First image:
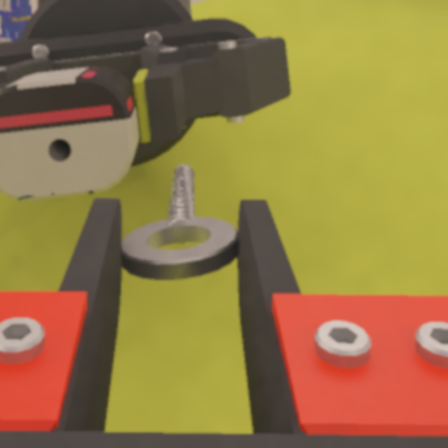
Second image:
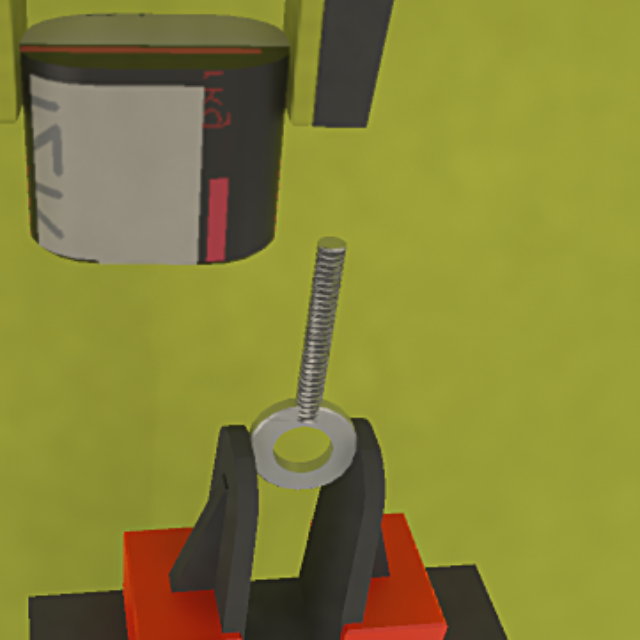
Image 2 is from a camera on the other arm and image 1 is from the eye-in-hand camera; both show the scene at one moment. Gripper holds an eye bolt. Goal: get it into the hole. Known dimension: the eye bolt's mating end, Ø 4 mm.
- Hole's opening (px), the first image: [59, 150]
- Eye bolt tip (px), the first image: [183, 174]
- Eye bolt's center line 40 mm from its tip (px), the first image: [178, 263]
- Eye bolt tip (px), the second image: [332, 242]
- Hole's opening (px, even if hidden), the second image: [157, 217]
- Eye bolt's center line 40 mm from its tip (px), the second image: [297, 474]
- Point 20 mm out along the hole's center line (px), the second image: [155, 355]
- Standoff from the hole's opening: 5.9 mm
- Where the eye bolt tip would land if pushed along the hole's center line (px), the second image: [337, 200]
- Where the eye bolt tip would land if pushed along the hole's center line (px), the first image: [183, 167]
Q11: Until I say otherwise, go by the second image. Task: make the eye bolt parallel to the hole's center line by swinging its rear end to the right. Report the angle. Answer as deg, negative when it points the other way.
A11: 2
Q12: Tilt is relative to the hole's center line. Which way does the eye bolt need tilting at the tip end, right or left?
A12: Left
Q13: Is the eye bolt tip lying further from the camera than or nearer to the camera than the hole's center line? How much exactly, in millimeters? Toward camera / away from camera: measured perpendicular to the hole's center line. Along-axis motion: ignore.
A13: Further, 8.1 mm
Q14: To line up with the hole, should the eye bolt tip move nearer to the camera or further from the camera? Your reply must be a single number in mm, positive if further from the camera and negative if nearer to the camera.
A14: -8.1
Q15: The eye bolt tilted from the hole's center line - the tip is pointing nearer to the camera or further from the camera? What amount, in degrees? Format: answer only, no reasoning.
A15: Nearer, 2 deg
